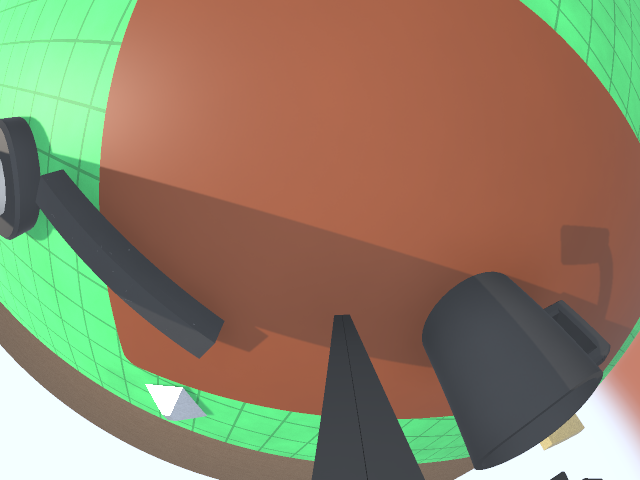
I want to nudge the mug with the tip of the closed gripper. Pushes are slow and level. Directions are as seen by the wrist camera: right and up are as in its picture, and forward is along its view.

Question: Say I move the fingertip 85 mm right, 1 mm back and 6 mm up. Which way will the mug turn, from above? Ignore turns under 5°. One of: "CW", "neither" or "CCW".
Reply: CW

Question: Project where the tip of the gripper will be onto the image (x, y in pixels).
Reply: [494, 299]

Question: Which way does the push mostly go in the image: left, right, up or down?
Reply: right
